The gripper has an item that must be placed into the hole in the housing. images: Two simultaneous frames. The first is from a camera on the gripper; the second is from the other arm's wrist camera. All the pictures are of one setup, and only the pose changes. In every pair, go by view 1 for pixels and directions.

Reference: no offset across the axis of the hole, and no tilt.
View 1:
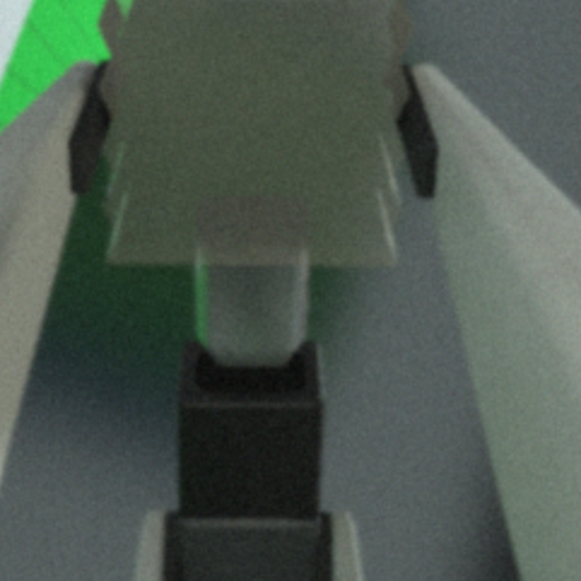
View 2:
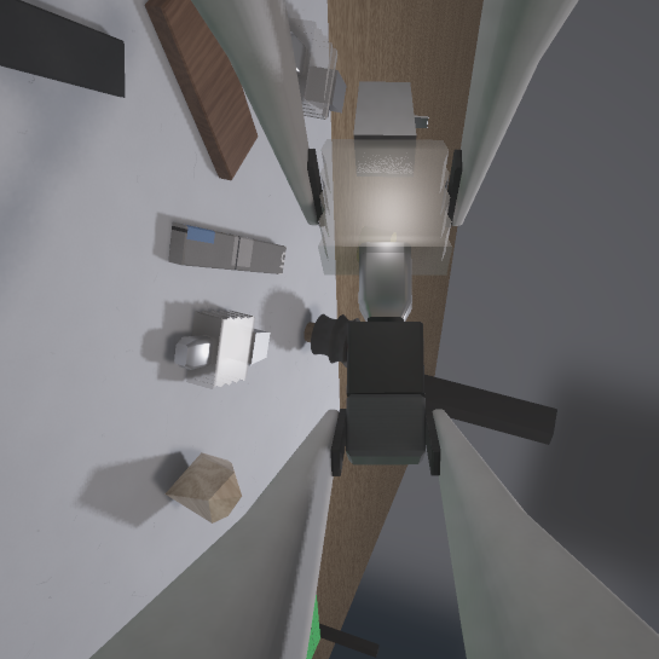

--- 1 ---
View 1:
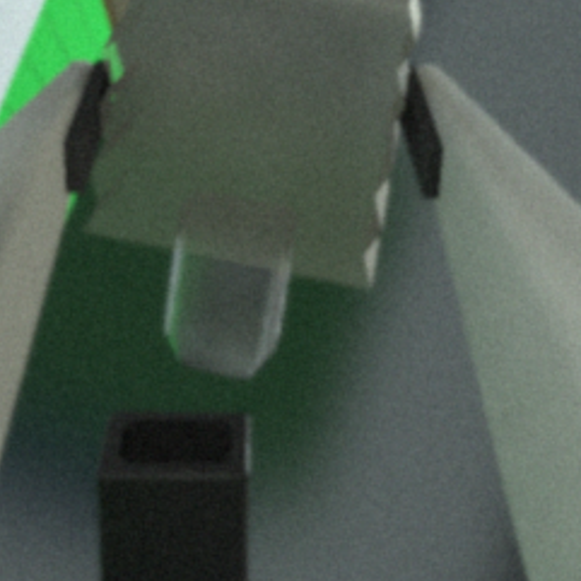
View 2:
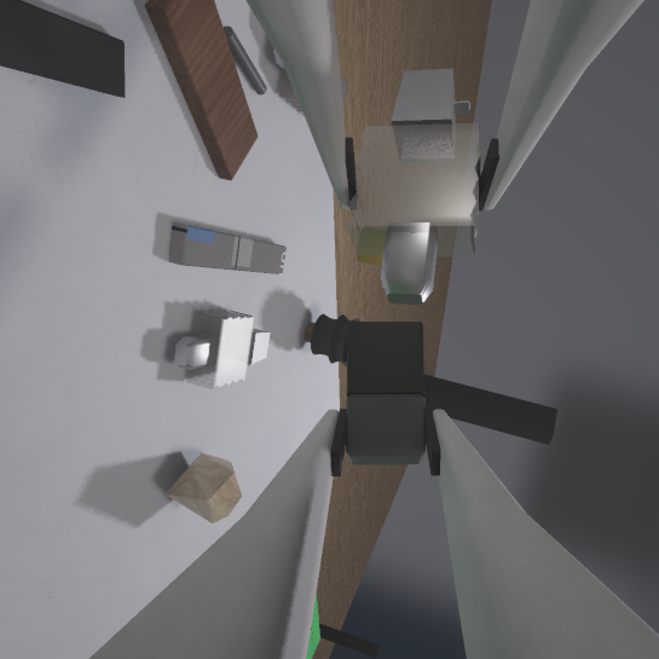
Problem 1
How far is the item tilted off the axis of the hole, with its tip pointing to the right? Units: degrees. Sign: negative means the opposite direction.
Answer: -7.0
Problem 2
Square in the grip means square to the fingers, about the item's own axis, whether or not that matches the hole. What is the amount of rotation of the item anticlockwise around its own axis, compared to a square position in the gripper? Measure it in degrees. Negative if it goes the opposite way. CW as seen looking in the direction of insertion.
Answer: -10.0
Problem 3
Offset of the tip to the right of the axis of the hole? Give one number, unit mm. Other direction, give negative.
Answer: +5.2
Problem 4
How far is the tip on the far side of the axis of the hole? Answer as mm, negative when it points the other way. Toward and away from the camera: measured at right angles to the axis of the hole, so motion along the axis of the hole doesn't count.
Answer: +1.8
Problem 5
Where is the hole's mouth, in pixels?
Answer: (176, 441)

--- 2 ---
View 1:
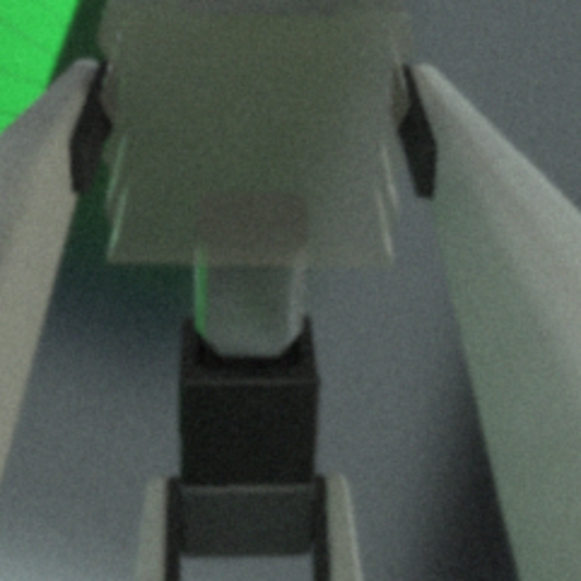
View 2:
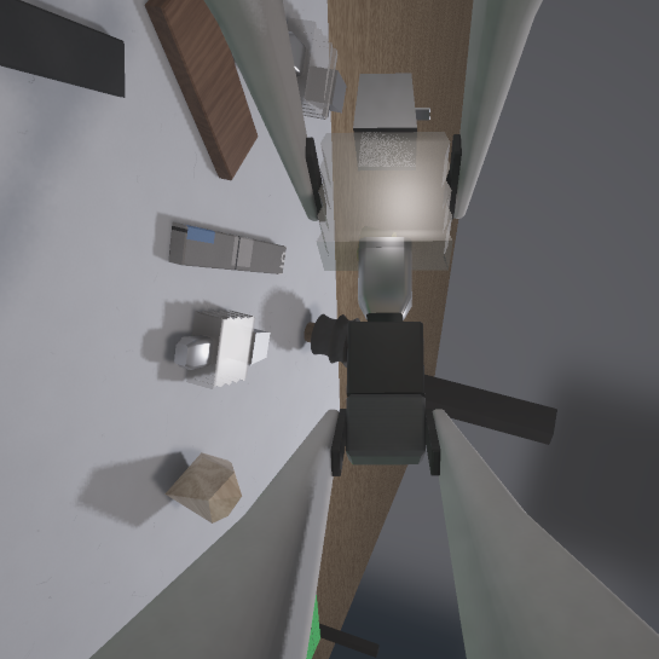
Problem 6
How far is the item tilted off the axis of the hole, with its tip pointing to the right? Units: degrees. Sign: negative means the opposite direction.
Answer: -0.4
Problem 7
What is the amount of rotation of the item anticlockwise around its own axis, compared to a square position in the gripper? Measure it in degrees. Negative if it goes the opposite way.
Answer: 0.0
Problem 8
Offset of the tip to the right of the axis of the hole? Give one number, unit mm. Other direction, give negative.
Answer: 0.0
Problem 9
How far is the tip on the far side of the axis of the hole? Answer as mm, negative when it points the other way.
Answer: -2.1
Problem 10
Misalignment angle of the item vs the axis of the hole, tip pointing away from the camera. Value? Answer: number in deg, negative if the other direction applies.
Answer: +0.4
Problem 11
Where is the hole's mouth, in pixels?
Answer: (248, 346)
